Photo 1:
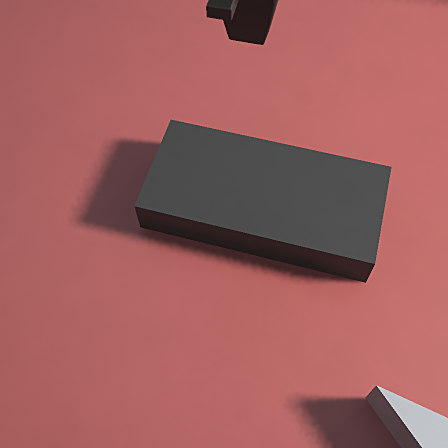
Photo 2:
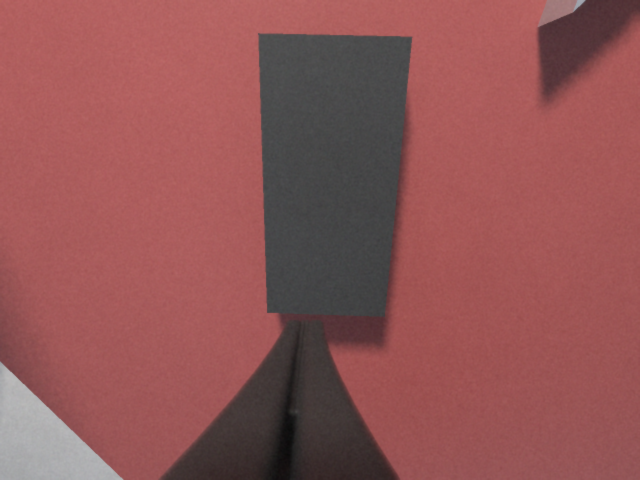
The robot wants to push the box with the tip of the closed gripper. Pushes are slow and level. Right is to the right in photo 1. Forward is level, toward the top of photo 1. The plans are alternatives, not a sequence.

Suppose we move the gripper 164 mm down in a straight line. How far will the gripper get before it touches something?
About 124 mm

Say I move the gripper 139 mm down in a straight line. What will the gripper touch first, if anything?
The box

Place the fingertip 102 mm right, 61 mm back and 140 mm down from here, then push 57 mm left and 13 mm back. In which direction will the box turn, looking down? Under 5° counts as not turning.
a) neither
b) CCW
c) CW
c

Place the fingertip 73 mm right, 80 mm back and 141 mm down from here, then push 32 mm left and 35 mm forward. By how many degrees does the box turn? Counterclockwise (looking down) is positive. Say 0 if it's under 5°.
11

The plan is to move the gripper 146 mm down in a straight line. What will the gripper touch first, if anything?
The box

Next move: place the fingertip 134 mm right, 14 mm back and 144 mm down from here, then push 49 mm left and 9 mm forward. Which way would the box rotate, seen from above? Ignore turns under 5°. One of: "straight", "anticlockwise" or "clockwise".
straight

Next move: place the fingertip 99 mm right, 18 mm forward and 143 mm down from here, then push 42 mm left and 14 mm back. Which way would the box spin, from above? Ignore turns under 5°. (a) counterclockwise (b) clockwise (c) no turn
b

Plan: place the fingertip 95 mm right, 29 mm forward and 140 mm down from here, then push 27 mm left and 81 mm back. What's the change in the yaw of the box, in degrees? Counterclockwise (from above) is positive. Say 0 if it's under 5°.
-36

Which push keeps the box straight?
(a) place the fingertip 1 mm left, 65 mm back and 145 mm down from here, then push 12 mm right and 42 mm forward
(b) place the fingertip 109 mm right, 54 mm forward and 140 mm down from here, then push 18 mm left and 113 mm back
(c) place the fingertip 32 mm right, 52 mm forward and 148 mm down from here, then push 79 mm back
(a)

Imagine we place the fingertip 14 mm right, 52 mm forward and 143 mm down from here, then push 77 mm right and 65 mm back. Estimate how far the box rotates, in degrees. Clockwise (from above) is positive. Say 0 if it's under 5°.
14
